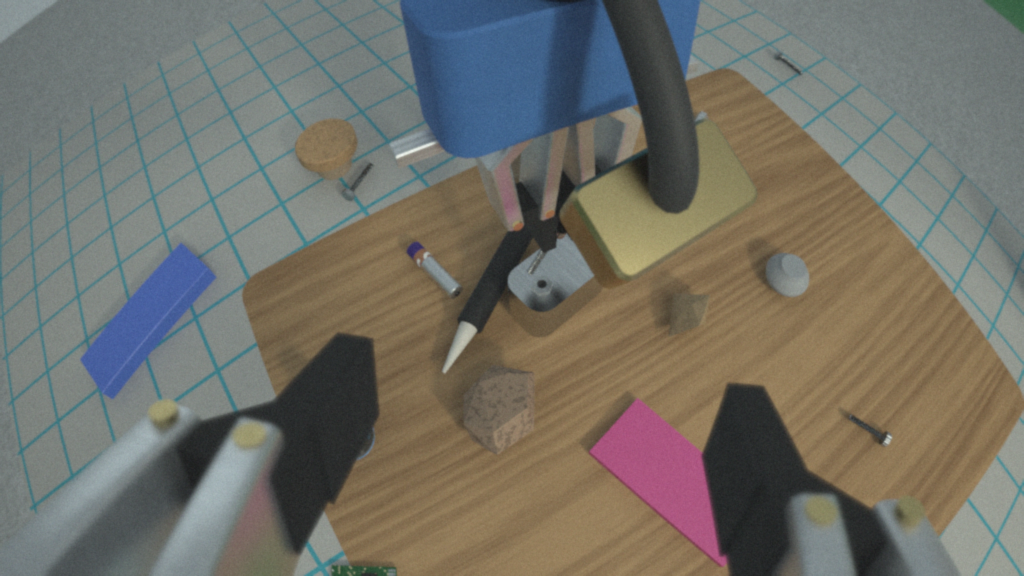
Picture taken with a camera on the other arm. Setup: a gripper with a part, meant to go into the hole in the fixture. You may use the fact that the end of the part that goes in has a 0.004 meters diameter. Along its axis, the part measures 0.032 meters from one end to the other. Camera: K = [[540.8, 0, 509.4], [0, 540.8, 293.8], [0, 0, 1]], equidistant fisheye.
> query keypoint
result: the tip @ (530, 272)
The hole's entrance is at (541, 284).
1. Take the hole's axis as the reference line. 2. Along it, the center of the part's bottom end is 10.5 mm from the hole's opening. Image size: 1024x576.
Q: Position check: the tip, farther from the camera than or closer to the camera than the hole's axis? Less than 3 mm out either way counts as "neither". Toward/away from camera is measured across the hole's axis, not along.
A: neither
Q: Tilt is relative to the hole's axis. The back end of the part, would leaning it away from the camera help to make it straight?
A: No
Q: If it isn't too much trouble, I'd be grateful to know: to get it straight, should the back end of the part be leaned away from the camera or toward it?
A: Toward
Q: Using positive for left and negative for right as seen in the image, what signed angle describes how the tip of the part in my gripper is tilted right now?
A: 24°
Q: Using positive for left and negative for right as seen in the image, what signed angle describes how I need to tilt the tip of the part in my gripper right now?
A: -24°
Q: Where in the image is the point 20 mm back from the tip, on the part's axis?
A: (547, 245)
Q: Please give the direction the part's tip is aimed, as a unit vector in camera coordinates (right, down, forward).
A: [-0.41, 0.65, 0.65]
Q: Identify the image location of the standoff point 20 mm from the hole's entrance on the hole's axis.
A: (543, 264)
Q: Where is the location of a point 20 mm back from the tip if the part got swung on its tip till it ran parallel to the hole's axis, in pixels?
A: (530, 251)
